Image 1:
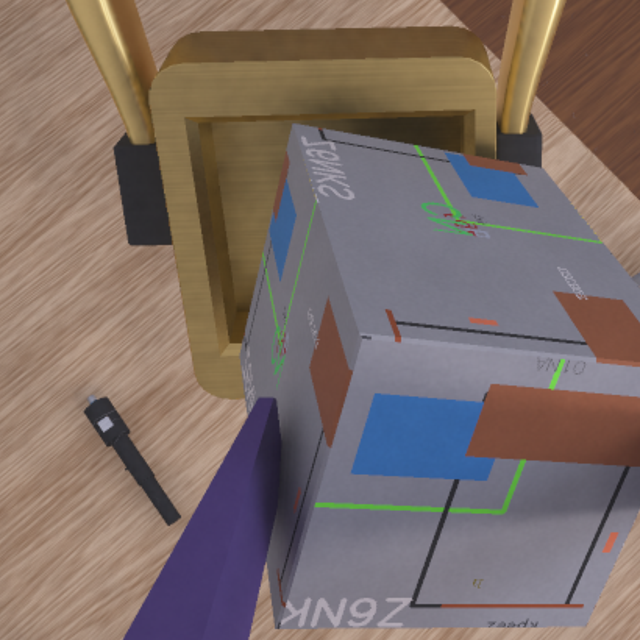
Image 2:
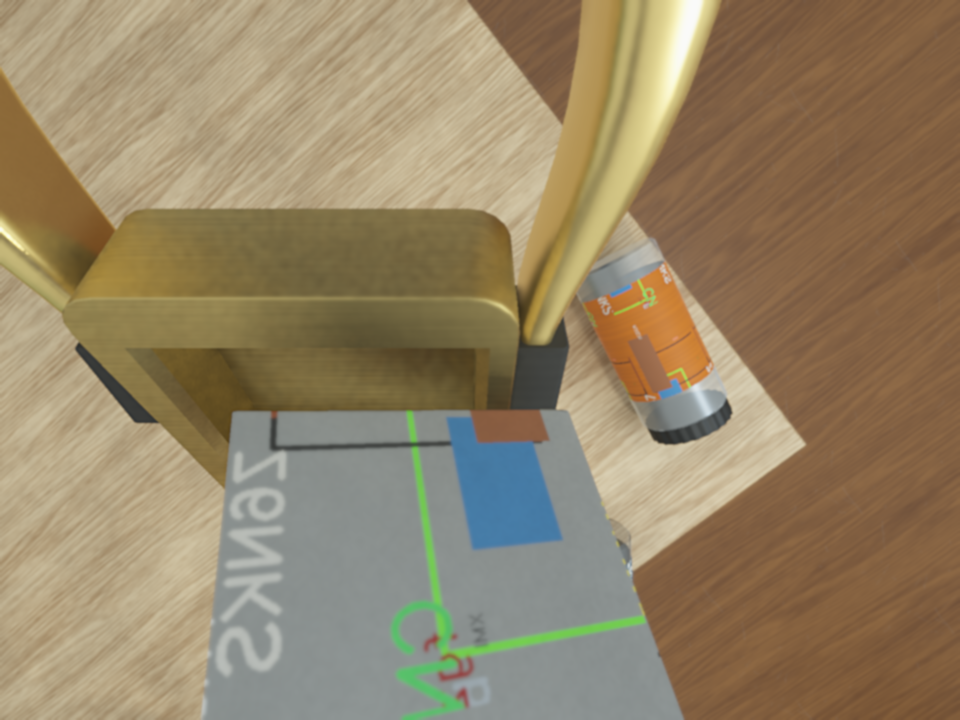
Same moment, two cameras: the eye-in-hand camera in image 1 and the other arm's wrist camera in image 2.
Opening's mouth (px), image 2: (343, 436)
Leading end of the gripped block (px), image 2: (390, 483)
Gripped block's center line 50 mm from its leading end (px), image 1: (452, 413)
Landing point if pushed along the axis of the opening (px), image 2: (394, 435)
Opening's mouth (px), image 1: (340, 240)
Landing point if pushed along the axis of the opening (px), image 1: (389, 237)
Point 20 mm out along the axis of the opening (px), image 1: (336, 290)
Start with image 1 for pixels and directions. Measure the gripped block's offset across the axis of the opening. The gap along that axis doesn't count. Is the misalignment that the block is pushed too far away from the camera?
No
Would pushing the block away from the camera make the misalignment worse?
No
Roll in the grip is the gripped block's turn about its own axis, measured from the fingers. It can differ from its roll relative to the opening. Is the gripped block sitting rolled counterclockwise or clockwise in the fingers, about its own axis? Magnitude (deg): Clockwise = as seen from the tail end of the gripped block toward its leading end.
Clockwise, 17 deg
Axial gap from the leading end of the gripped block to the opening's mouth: 10.1 mm
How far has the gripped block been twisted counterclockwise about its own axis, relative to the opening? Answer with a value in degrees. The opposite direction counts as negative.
-17
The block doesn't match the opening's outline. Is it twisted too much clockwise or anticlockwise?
clockwise
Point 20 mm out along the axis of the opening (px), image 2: (326, 537)
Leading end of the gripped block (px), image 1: (390, 261)
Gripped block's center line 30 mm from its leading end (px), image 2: (410, 668)
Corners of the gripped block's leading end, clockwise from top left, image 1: (292, 122), (542, 167), (470, 375), (239, 353)
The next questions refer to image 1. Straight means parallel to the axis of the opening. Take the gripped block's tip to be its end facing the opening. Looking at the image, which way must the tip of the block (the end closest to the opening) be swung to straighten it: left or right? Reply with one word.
right
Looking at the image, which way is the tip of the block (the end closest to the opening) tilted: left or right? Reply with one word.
left
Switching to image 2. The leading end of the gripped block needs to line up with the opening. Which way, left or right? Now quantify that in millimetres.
Left, 10.0 mm
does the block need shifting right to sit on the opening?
no
